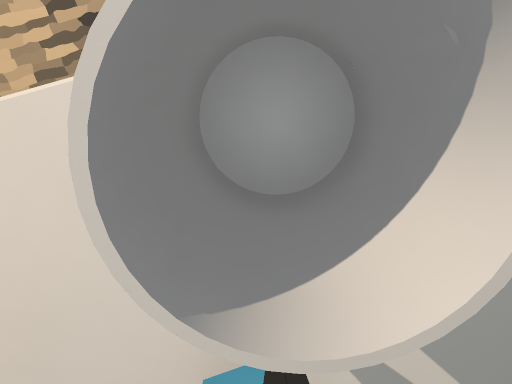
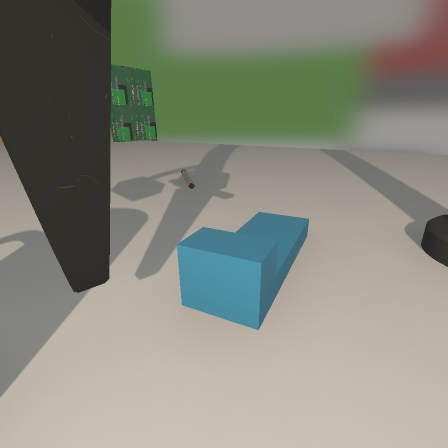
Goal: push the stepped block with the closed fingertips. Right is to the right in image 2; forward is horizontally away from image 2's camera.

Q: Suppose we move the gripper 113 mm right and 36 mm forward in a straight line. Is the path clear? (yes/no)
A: no
